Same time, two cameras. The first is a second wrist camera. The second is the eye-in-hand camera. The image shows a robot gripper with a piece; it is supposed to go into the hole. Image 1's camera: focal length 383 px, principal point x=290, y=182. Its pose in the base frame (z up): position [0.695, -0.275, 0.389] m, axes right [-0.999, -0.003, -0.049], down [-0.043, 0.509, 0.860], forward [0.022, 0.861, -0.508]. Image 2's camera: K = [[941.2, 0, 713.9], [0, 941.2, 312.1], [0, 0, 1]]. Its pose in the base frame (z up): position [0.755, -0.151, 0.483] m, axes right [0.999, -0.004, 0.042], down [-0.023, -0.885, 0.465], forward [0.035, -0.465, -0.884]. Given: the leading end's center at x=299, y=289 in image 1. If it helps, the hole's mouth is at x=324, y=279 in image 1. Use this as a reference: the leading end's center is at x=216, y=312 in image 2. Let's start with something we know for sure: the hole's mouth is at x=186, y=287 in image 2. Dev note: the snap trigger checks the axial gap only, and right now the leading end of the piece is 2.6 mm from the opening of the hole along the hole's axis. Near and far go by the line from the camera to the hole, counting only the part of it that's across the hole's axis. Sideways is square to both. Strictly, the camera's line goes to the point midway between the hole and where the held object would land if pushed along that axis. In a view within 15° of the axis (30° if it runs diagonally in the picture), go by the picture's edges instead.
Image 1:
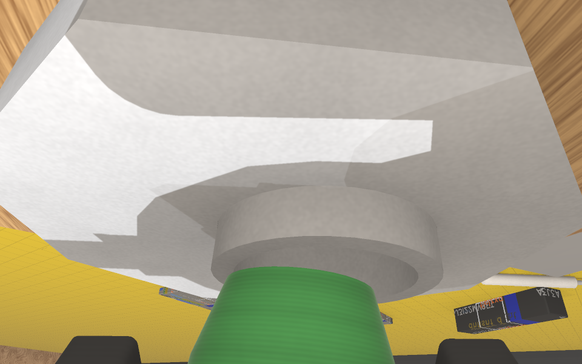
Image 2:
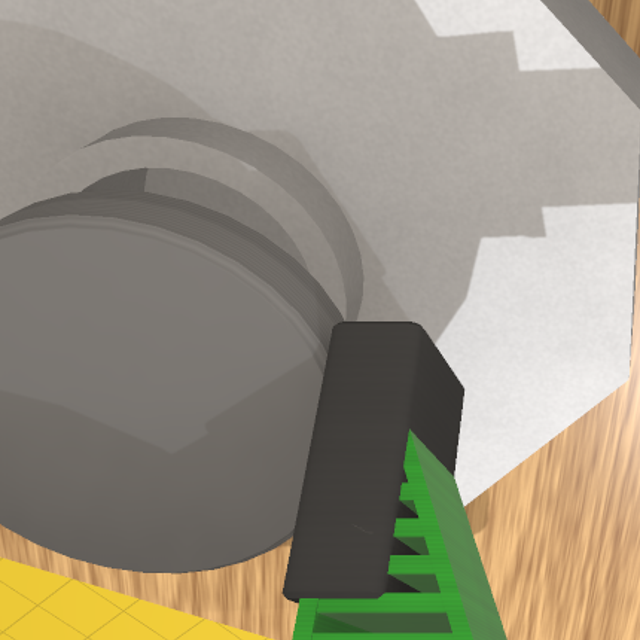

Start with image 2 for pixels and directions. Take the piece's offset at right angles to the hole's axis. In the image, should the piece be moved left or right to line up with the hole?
Left
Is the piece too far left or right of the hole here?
right
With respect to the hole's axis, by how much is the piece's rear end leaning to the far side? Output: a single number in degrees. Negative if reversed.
-3
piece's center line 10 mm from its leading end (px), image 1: x=294, y=351
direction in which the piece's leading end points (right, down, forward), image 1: [0.09, -0.87, 0.49]
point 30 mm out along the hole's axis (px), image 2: x=55, y=414
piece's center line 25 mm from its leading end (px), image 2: x=127, y=415
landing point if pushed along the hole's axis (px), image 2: x=225, y=303
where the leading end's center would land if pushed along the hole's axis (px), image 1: x=299, y=274
